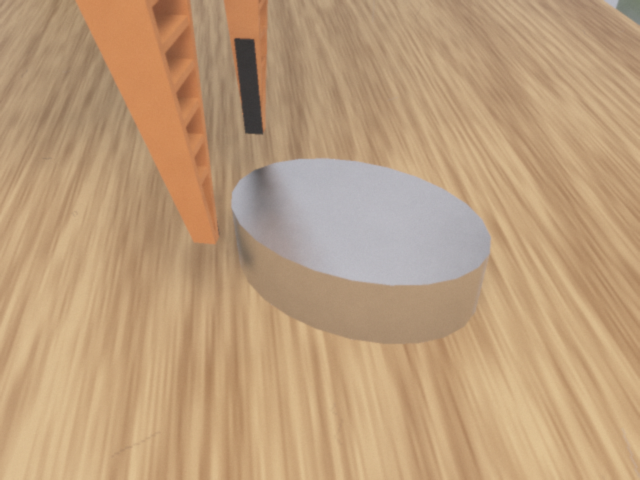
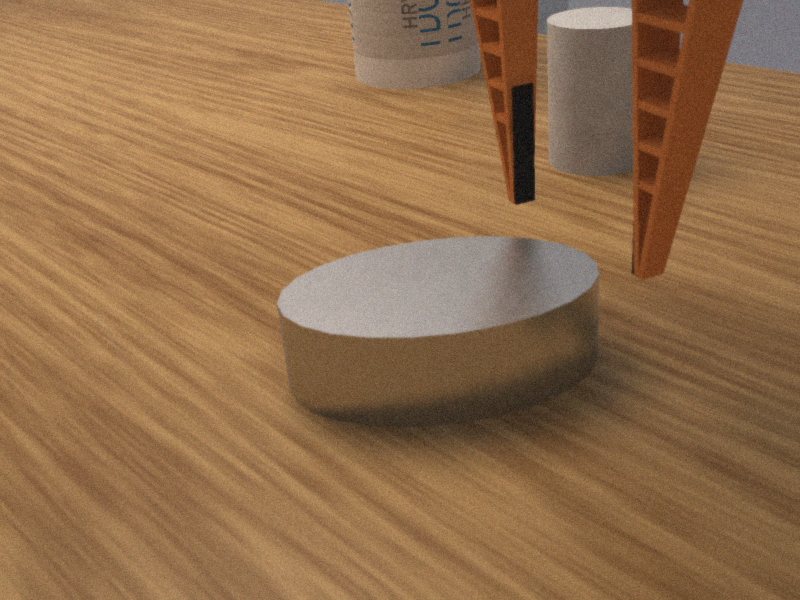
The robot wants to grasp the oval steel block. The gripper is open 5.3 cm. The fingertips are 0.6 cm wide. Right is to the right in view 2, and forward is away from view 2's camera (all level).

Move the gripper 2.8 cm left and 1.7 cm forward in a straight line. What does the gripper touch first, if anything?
Nothing
